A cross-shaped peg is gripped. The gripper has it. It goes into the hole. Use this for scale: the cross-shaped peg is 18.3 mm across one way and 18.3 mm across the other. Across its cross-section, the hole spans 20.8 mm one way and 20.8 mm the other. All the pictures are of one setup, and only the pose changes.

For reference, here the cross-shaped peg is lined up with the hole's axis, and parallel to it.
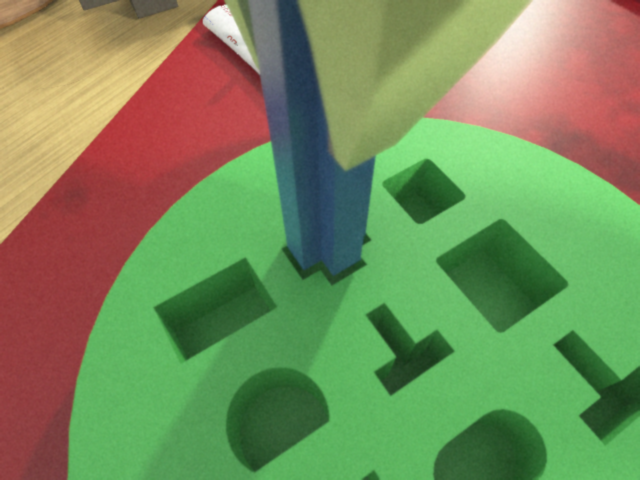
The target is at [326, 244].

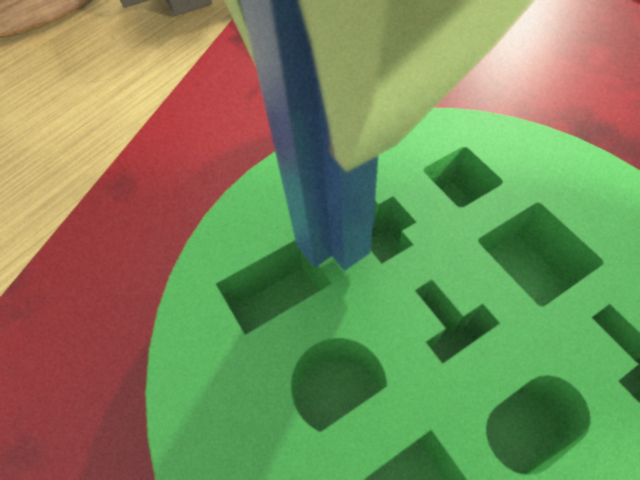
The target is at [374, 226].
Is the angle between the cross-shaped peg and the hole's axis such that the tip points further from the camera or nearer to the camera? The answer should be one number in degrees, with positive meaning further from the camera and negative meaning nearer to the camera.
+2
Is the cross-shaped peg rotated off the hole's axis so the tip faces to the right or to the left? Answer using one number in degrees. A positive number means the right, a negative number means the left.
+3
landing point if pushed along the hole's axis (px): [334, 248]
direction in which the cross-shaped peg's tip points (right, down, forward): [0.06, 0.49, 0.87]
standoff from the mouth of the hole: 5 mm

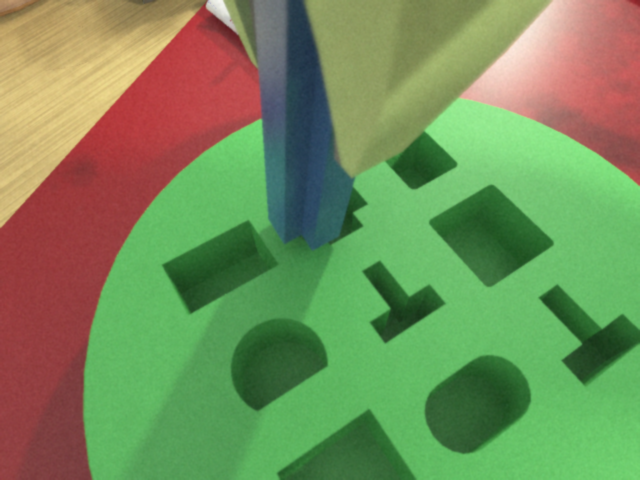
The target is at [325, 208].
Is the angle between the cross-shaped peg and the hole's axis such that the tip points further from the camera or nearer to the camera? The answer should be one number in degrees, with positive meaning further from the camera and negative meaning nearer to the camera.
+8
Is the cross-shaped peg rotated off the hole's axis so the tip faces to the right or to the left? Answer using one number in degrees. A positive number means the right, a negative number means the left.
-5
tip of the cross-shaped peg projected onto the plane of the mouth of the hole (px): [307, 221]
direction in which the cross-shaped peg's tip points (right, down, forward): [-0.07, 0.39, 0.92]
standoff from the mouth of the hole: 2 mm

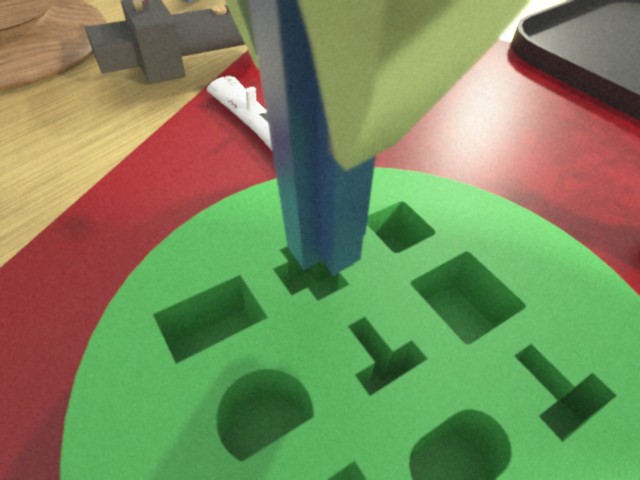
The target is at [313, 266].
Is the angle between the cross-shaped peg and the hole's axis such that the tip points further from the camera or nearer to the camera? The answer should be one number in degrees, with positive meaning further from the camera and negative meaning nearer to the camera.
+11
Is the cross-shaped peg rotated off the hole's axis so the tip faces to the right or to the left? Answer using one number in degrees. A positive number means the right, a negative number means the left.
+3
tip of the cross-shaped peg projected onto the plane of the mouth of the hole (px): [323, 279]
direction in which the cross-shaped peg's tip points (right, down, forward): [0.02, 0.51, 0.86]
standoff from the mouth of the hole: 16 mm

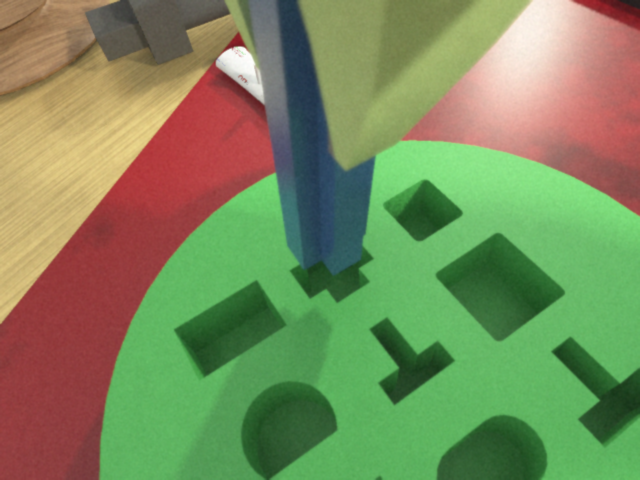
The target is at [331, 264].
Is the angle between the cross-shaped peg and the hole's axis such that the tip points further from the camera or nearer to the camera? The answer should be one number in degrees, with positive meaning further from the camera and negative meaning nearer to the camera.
+3
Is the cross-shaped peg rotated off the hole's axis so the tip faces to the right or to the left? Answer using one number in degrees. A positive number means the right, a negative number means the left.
-4
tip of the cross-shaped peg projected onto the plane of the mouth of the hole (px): [329, 263]
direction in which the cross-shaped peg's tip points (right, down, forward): [0.02, 0.51, 0.86]
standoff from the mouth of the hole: 11 mm

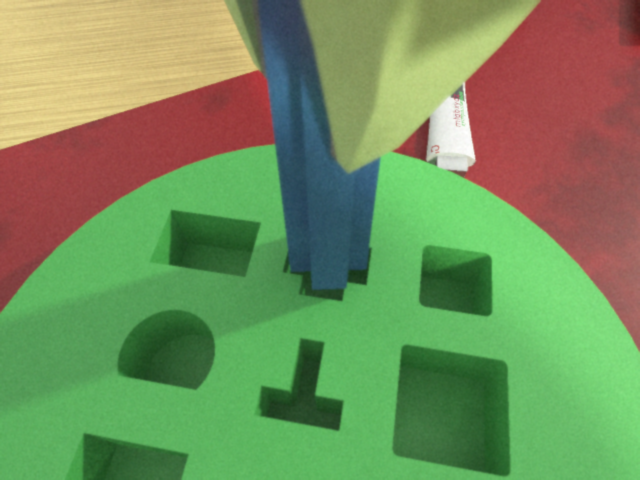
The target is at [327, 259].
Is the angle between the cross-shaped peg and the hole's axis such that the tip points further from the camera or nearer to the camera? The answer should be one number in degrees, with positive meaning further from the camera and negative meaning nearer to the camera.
-5
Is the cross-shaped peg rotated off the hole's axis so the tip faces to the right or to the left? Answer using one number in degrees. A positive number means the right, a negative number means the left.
0
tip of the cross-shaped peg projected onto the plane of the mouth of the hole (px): [327, 260]
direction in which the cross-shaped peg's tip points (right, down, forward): [0.01, 0.58, 0.81]
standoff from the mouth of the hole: 1 mm

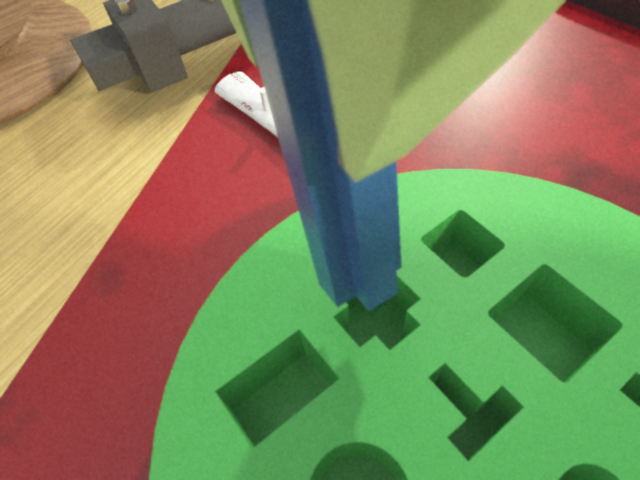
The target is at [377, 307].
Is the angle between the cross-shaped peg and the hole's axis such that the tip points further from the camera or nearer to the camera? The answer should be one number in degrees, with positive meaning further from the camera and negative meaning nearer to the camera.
-7
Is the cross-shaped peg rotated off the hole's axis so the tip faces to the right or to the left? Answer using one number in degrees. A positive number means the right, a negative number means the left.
+7
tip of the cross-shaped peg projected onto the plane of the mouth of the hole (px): [360, 301]
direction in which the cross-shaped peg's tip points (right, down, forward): [0.16, 0.66, 0.74]
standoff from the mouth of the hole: 12 mm

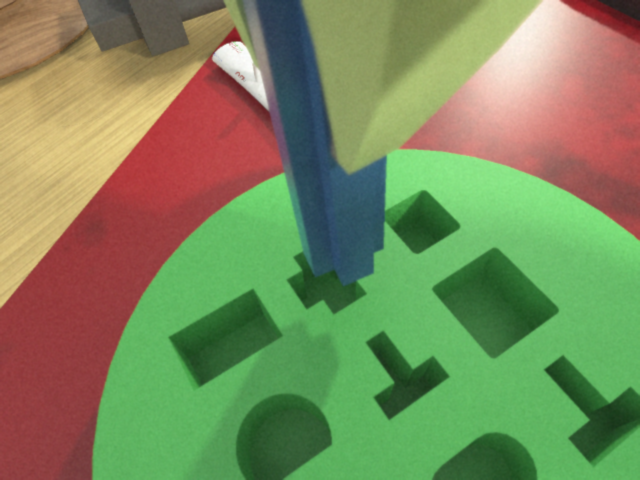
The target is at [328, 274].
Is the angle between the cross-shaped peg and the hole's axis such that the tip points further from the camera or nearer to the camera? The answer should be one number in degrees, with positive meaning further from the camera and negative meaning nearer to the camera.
-2
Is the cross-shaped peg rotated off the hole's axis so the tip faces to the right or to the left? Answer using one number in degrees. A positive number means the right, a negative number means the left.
+3
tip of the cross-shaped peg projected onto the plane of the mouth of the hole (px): [343, 274]
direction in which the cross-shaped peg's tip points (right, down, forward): [0.10, 0.55, 0.83]
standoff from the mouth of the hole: 12 mm
